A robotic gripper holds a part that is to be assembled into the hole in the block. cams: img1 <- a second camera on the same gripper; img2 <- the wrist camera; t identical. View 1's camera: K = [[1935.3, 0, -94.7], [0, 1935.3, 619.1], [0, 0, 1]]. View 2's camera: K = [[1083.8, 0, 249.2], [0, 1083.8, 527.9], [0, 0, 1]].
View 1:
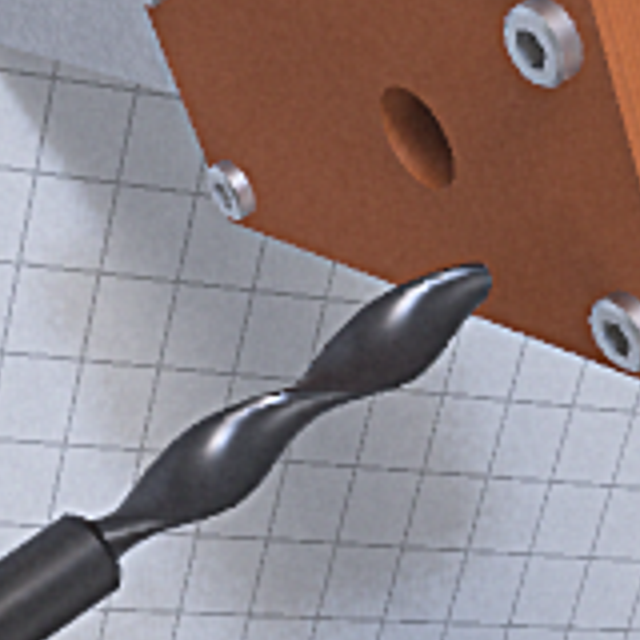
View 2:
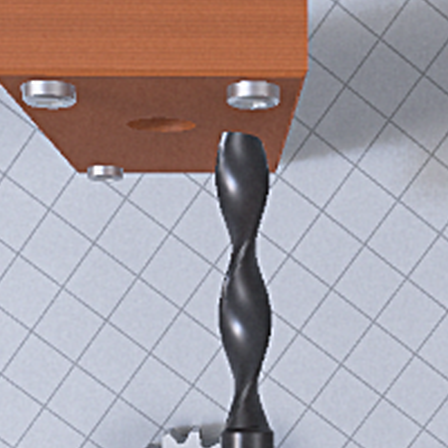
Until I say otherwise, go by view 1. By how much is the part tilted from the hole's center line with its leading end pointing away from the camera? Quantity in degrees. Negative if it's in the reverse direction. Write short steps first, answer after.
If it were straight, the part would be seen about 65° from end-on
It's seen about 63° from end-on
Its rear end leans 65 - 63 = 2° toward the camera, so its leading end points away from the camera
=> 2
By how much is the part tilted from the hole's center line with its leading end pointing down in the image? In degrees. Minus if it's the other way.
-2
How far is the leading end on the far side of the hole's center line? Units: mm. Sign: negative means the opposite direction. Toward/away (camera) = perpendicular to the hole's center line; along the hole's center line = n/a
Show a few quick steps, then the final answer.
View 1: leading end at x=473, y=284, hole at x=416, y=138
View 2: leading end at x=241, y=136, hole at x=161, y=125
Let g be the gap along the axis, d the offset away from view 1's camera, and s the offset downward in view 1
s ≈ 11.6 mm
In view 1 it looks 1.8 mm out along the axis: 0.9 g + 0.43 d - 0.02 s = 1.8
In view 2 it looks 9.8 mm across the axis (right is positive): 0.51 d + 0.86 s = 9.8
Solving: g = 2.4 mm, d = -0.3 mm
=> -0.3
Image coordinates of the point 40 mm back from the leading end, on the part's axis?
x=47, y=582
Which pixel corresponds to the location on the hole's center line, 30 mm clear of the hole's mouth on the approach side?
x=87, y=344
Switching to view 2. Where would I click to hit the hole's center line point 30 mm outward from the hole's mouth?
x=164, y=364
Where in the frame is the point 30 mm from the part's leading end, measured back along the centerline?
x=246, y=384
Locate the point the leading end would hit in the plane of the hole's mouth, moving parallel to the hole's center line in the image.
x=241, y=116
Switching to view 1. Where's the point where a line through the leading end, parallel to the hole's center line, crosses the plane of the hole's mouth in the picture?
x=498, y=268
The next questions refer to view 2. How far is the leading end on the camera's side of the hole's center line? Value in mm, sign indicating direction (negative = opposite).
5.8
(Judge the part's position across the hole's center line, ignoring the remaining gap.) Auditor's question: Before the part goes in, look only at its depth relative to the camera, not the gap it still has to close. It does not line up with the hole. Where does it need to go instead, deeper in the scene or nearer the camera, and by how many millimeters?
Deeper in the scene, 5.8 mm
